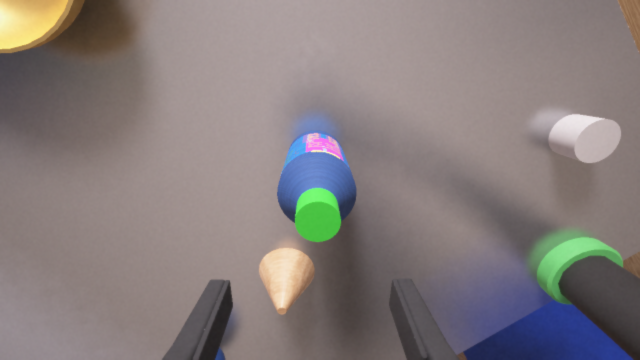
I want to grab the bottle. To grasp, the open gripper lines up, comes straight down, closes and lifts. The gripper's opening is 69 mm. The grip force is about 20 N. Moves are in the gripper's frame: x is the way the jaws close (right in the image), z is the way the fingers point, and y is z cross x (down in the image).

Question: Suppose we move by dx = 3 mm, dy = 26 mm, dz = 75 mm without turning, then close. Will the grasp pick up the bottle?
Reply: No

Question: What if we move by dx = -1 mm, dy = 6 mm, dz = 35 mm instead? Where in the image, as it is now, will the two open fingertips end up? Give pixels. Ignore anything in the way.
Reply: (248, 254) and (371, 254)

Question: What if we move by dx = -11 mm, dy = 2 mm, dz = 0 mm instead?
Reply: (207, 296) and (365, 295)

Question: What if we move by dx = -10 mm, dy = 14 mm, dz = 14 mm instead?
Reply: (222, 295) and (361, 294)
